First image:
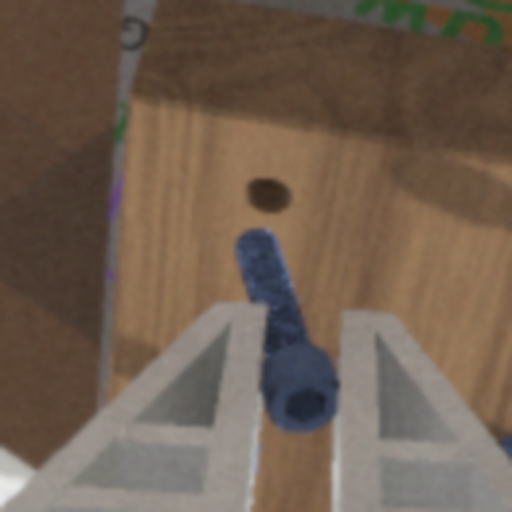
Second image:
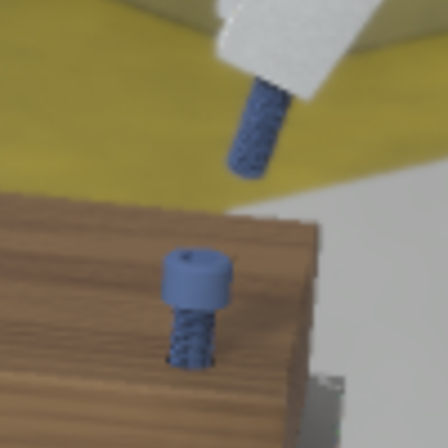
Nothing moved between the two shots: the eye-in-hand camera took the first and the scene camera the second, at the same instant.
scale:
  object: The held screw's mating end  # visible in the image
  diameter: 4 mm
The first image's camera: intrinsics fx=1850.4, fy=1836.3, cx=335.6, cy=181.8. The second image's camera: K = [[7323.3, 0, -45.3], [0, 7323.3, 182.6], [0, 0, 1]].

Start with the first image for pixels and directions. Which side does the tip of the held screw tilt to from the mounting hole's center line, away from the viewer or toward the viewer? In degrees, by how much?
away, 14 degrees

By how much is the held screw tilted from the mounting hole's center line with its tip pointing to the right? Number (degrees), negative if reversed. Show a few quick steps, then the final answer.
Tip at x=256, y=245
20 mm back along its center line: x=297, y=379
If it were straight, that would be at x=221, y=415
The difference has a component of 67.1 px to the right
At about 12.46 px/mm, that's 67.1 / 12.46 = 5.4 mm
Its back end leans asin(5.4 / 20) = 16° that way, so its tip points to the left
=> -16

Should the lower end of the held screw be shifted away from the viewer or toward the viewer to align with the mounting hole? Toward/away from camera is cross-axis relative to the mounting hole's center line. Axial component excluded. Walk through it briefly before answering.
The first image: tip at x=256, y=245, mounting hole at x=268, y=195
The second image: tip at x=245, y=168, mounting hole at x=215, y=257
Let g be the gap along the axis, d the offset away from the first image's camera, and s the offset to the right in the first image
s ≈ -0.2 mm
In the first image it looks 4.6 mm out along the axis: 0.69 g + 0.73 d = 4.6
In the second image it looks 2.2 mm across the axis (right is positive): -1.0 d - 0.09 s = 2.2
Solving: g = 9.0 mm, d = -2.2 mm
=> away
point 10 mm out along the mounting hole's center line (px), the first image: x=253, y=270
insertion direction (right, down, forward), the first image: [0.11, -0.67, 0.74]
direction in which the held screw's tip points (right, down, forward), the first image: [-0.20, -0.51, 0.84]
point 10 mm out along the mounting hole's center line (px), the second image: x=223, y=155
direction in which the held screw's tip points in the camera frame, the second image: [-0.25, 0.78, 0.57]
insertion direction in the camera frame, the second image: [-0.07, 0.95, 0.31]
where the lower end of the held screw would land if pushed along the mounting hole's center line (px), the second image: x=238, y=258
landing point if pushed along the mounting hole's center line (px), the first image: x=269, y=178

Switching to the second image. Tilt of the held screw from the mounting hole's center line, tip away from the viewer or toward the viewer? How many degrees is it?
away, 17 degrees
